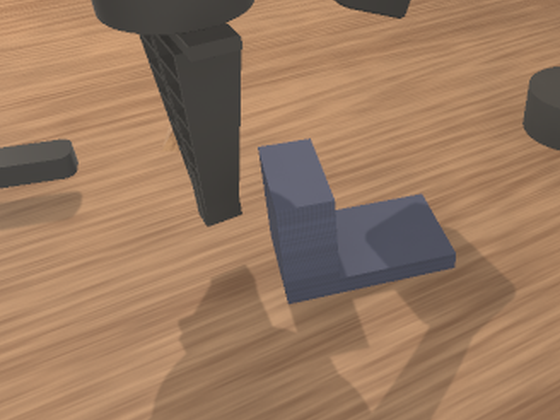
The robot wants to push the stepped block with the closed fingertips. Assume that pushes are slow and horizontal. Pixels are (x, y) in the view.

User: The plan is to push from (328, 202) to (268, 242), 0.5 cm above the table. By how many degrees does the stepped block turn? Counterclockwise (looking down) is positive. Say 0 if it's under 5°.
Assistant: 39

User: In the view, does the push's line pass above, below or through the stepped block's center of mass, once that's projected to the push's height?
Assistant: Above it

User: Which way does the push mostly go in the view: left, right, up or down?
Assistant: left
